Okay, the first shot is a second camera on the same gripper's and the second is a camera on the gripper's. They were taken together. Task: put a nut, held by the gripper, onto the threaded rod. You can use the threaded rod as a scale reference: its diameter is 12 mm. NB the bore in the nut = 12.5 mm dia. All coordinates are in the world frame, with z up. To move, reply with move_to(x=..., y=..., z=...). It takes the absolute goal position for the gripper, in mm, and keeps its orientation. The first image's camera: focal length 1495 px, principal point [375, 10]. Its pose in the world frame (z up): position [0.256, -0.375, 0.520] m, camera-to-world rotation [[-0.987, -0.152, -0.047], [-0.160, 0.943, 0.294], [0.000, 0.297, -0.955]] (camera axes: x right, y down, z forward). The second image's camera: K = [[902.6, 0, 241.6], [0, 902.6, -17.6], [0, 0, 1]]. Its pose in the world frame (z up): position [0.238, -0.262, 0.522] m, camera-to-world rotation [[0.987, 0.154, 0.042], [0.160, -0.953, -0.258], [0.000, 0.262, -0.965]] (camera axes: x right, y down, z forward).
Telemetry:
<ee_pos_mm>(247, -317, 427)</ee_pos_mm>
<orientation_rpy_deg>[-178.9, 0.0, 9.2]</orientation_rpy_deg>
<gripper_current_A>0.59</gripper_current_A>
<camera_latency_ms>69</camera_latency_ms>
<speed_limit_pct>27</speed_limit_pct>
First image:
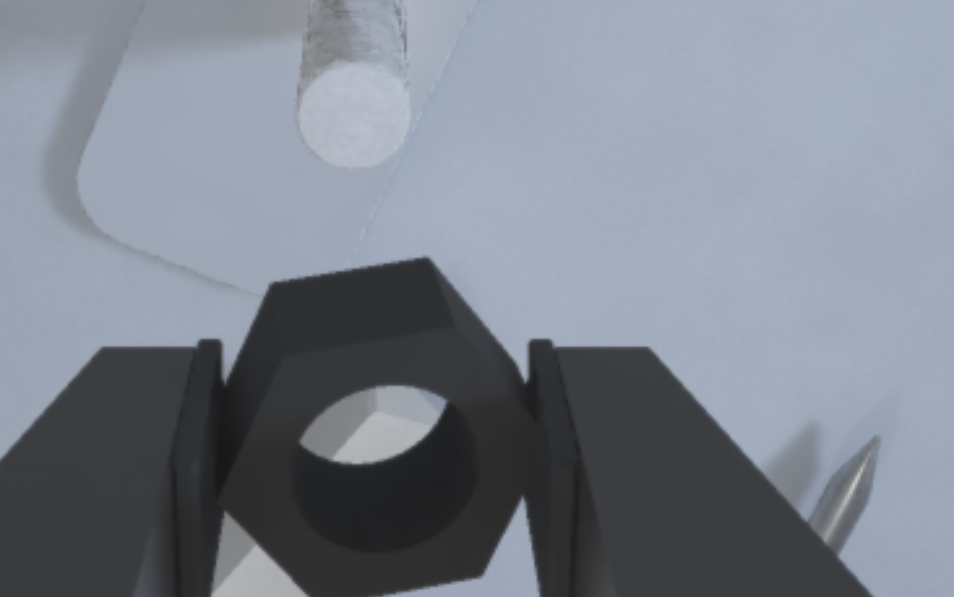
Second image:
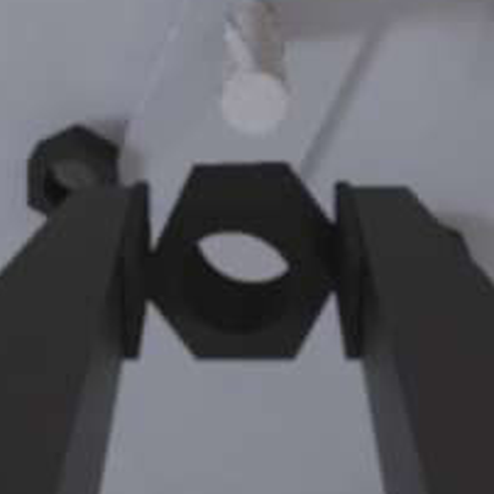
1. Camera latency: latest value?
69 ms
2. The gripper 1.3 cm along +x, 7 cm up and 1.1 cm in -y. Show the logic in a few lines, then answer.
Now at (247, -317, 427)
Move by (13, -11, 70)
x: 247 + 13 = 260
y: -317 - 11 = -328
z: 427 + 70 = 497
So: move_to(x=260, y=-328, z=497)
